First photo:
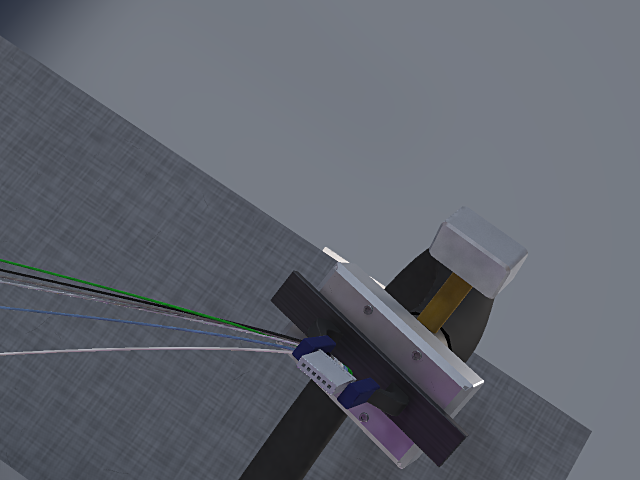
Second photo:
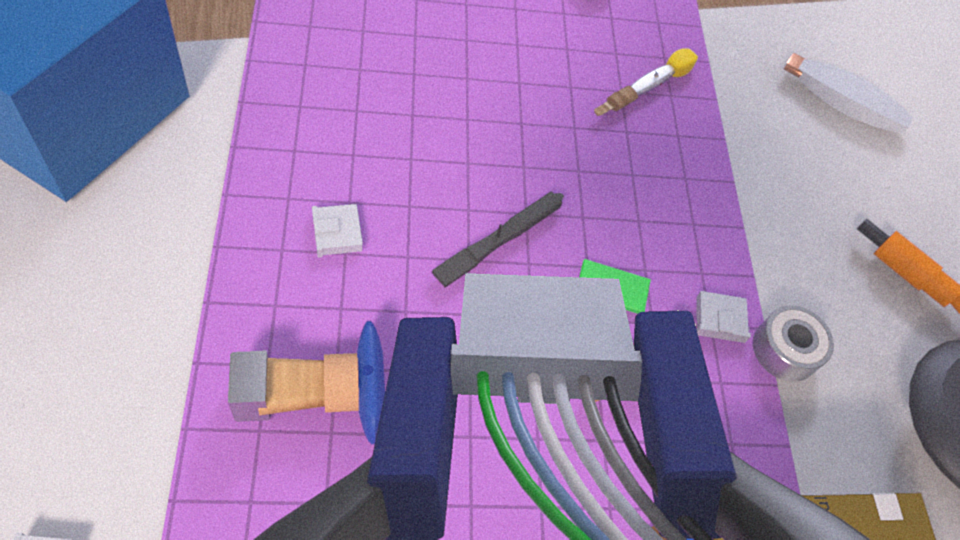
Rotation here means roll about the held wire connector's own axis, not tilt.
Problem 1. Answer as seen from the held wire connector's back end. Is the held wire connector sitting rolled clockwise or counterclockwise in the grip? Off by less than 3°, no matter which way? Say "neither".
Clockwise
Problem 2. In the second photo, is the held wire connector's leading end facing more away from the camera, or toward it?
Away
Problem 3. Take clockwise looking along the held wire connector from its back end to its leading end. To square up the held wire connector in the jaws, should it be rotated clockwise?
No
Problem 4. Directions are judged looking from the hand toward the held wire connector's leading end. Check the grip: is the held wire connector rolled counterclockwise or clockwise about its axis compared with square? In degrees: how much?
5° clockwise
